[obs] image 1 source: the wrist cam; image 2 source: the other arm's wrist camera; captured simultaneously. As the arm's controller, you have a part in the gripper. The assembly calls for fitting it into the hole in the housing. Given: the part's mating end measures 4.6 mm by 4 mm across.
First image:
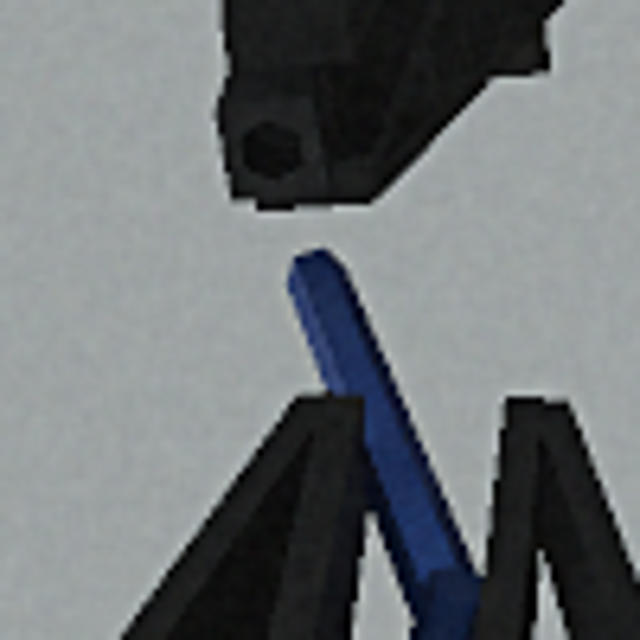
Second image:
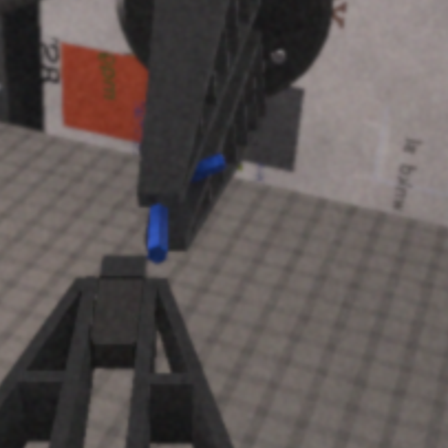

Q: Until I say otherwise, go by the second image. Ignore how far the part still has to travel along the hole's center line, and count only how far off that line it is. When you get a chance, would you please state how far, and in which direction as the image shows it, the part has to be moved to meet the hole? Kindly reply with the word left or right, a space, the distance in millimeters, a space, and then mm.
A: left 5.9 mm

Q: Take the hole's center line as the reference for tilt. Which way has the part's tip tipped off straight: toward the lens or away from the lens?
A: Toward the lens, by 16°.

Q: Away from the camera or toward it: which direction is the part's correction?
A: Toward the camera.

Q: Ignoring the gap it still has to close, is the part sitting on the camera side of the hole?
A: No

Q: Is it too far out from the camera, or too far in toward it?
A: Too far out from the camera, 3.0 mm.
